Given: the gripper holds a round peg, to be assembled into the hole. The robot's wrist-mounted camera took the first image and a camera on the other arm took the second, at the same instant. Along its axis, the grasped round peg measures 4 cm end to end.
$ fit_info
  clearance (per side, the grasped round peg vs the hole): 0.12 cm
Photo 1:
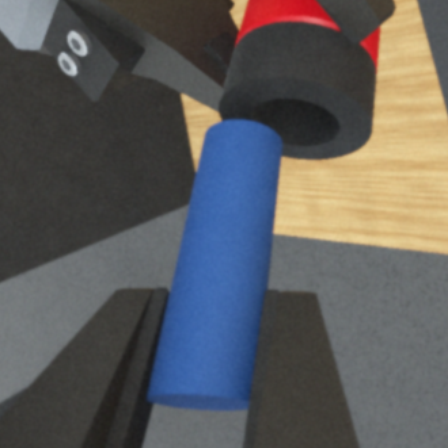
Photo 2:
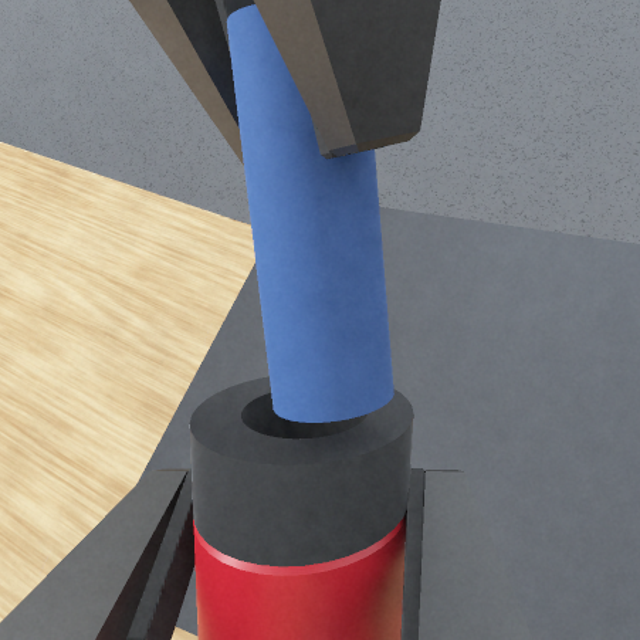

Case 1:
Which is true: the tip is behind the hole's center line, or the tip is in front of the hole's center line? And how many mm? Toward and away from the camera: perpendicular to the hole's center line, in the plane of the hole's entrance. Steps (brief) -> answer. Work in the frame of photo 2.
Photo 2: tip at [334, 397], hole at [306, 409]
Photo 1: tip at [243, 142], hole at [295, 123]
Let g be the gap along the axis, d the offset away from photo 2's camera, and s the offset to the right in photo 2
s ≈ 3.3 mm
In photo 2 it looks 1.2 mm out along the axis: 0.91 g + 0.4 d - 0.01 s = 1.2
In photo 1 it looks -8.3 mm across the axis (right is positive): 0.97 d - 0.25 s = -8.3
Solving: g = 4.7 mm, d = -7.7 mm
Final answer: 7.7 mm in front
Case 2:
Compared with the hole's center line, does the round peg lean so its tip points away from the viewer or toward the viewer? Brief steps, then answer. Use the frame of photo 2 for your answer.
If it were straight, the round peg would be seen about 67° from end-on
It's seen about 70° from end-on
Its tail end leans 70 - 67 = 3° away from the viewer, so its tip points toward the viewer
Final answer: toward
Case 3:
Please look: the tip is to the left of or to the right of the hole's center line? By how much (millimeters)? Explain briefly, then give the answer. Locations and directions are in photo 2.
Tip at [334, 397], hole at [306, 409]
Gap along the axis ≈ 4.8 mm
Pushed straight in, it lands at [334, 436]
Its miss has a component of 27.7 px to the right
Scale that way ≈ 8.33 px/mm
Offset = 27.7 / 8.33 = 3.3 mm
Final answer: 3.3 mm right
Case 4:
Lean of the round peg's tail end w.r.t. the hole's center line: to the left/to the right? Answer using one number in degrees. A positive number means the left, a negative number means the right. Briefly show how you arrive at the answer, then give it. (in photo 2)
Tip at [334, 397]
30 mm back along its center line: [307, 126]
If it were straight, that would be at [339, 125]
The difference has a component of 31.4 px to the left
At about 9.78 px/mm, that's 31.4 / 9.78 = 3.2 mm
Its tail end leans asin(3.2 / 30) = 6° that way, so its tip points to the right
Final answer: 6
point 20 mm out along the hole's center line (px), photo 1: [276, 231]
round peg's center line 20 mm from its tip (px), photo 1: [226, 252]
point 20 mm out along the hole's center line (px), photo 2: [307, 256]
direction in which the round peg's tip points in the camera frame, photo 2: [0.06, 0.98, 0.17]
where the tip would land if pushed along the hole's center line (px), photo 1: [249, 119]
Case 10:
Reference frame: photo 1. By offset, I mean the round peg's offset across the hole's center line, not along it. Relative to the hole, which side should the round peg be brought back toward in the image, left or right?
Right
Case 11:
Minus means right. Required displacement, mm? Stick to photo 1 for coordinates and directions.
-8.2 mm
